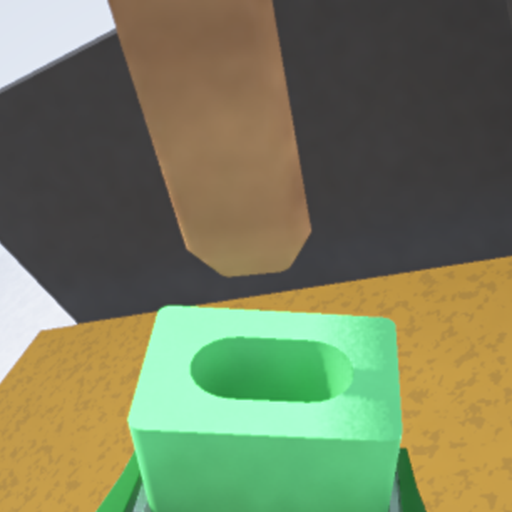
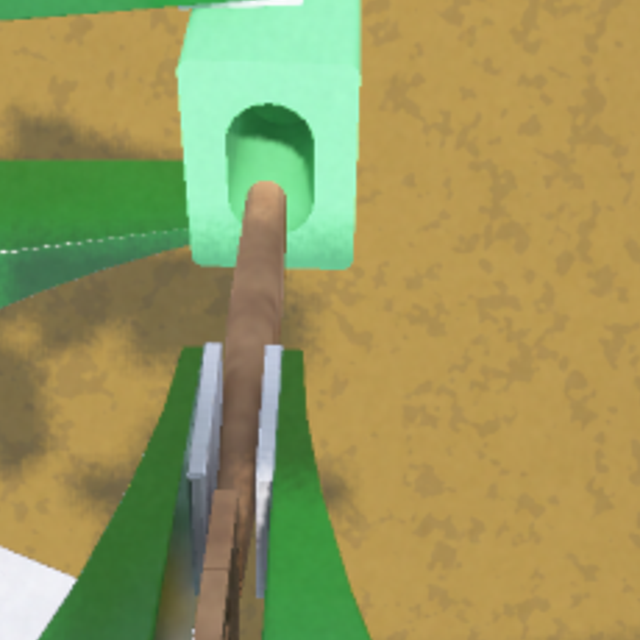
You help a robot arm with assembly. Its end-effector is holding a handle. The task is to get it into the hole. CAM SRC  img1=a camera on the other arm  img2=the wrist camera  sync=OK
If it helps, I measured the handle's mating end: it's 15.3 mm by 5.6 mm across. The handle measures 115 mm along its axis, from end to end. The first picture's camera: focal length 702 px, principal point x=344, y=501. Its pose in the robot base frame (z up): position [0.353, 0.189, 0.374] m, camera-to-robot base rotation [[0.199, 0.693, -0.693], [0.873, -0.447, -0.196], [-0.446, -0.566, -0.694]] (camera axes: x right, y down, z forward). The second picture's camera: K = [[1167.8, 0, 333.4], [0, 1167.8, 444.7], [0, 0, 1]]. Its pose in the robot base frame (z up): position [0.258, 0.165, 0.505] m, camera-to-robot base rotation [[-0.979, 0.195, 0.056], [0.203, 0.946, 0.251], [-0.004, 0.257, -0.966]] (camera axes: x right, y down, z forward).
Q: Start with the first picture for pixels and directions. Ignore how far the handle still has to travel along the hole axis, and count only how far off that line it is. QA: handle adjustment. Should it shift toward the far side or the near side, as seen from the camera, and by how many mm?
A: Near side, 1 mm

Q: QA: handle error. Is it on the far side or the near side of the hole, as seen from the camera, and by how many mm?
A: Far side, 1 mm

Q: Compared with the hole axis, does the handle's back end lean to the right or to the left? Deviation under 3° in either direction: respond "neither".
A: Left

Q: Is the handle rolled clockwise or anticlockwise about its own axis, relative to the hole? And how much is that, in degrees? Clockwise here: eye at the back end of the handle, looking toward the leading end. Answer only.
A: Clockwise, 1°

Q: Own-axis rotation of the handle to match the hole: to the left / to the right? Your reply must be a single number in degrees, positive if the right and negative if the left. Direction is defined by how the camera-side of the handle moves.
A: +1

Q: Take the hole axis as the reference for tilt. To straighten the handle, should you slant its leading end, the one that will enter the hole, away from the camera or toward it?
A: away

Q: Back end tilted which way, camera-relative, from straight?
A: Away from the camera.
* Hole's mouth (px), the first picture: x=272, y=368
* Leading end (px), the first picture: x=255, y=266
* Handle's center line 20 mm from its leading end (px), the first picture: x=212, y=93
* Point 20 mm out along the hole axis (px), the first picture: x=269, y=239
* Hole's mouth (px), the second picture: x=270, y=172
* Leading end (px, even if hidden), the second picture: x=267, y=220
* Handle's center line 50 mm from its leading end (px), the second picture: x=246, y=409
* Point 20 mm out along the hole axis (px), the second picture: x=262, y=248
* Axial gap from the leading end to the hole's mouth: 16 mm
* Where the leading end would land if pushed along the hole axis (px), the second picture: x=273, y=161
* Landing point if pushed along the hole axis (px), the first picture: x=259, y=365

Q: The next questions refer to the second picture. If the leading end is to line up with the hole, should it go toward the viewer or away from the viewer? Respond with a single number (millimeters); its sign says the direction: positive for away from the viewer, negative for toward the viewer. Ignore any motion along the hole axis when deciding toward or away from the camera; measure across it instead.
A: +2

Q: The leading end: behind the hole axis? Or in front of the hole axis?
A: In front
